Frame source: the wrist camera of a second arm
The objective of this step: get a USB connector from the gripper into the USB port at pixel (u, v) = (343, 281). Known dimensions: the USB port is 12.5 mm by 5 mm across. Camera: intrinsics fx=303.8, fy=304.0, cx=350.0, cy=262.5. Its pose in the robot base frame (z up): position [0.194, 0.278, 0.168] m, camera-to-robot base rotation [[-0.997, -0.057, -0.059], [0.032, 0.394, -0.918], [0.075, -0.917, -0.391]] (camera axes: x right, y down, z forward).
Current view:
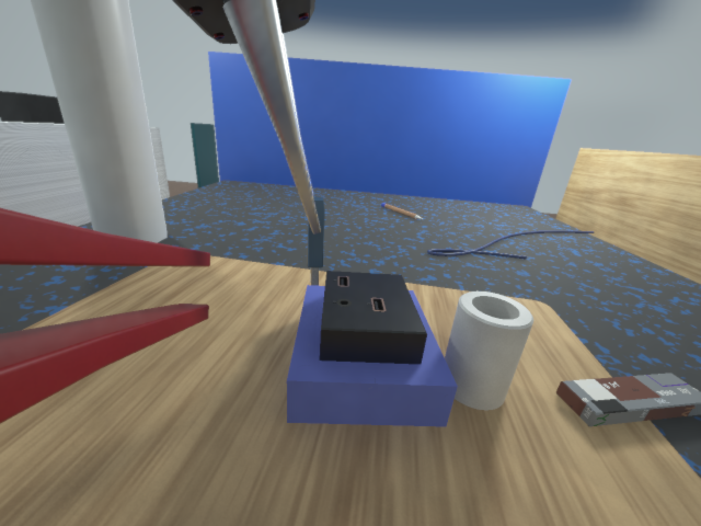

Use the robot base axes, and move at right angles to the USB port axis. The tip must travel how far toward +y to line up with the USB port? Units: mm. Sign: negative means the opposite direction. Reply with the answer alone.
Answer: -6.5
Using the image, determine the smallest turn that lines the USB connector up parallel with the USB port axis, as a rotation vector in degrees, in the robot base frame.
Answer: [-3, -1, 0]
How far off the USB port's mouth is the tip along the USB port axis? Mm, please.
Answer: 1.8 mm
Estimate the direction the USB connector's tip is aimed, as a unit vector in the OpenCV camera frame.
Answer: [-0.06, 0.94, 0.34]
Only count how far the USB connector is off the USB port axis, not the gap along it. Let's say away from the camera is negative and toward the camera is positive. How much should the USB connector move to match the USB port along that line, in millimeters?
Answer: -6.4 mm
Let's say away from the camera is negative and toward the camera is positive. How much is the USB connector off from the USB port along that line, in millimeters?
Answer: +6.4 mm
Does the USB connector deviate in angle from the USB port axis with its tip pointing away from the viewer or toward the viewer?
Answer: Toward
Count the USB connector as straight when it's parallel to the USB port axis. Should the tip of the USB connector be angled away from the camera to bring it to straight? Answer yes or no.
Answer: yes
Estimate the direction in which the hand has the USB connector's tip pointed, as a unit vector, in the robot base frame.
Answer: [-0.01, 0.06, -1.00]
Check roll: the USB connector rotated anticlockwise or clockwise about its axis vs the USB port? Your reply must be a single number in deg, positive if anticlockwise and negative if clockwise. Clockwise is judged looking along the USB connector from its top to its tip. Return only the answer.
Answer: 6
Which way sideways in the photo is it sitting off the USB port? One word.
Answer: left
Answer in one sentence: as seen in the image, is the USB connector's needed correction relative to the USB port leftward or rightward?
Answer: Its needed correction is rightward.
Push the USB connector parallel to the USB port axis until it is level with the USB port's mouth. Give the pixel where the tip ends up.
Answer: (314, 284)
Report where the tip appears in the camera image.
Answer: (314, 281)
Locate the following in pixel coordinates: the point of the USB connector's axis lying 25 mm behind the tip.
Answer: (315, 242)
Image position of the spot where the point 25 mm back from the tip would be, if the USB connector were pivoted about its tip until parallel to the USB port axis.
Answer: (315, 243)
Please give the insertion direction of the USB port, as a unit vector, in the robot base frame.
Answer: [0.00, 0.00, -1.00]
